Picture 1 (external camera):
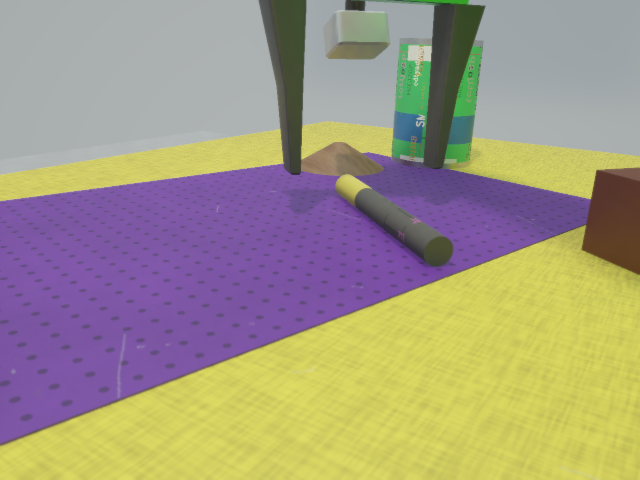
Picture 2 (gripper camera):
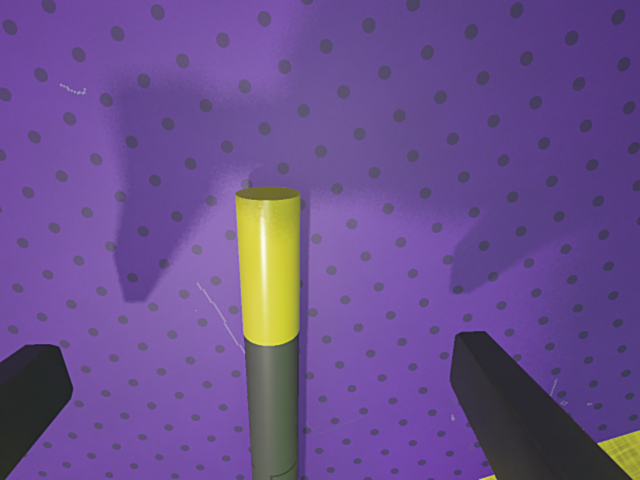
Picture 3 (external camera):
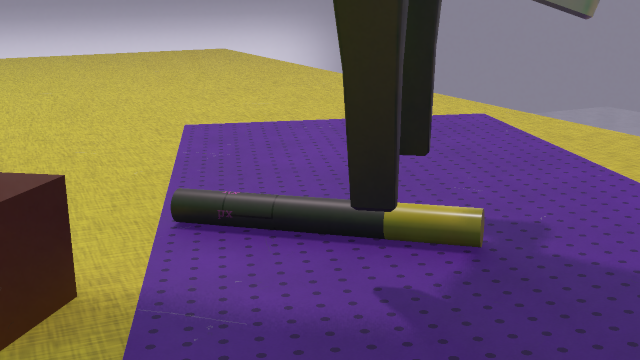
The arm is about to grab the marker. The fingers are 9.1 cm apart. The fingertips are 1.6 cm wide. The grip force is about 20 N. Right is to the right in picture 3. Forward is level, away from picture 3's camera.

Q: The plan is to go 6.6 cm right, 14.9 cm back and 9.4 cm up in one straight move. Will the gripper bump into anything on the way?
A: No.
